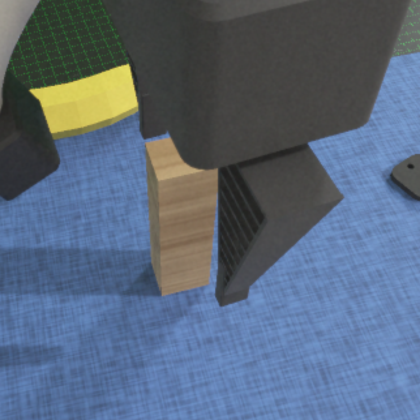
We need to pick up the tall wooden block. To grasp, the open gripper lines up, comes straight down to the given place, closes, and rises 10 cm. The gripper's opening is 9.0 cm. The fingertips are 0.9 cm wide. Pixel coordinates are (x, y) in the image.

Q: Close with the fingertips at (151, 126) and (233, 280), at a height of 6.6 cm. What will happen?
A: It's held firmly, and lifts cleanly.
